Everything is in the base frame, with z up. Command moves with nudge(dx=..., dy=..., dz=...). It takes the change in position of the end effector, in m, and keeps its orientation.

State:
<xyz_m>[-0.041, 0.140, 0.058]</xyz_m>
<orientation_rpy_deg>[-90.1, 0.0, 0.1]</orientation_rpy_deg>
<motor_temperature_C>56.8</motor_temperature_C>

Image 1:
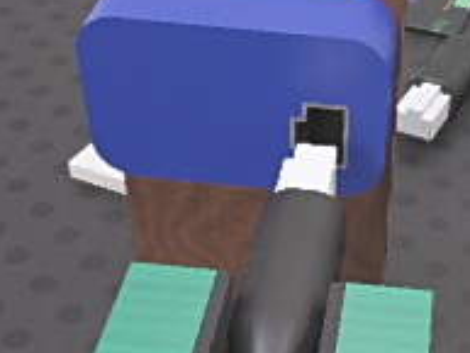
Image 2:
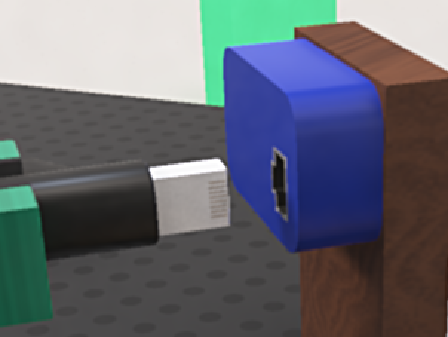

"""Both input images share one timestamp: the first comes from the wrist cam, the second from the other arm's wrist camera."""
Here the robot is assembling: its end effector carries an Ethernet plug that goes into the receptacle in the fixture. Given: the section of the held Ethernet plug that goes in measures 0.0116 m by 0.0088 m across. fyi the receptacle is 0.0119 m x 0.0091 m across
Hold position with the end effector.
nudge(dx=0.000, dy=0.000, dz=0.000)
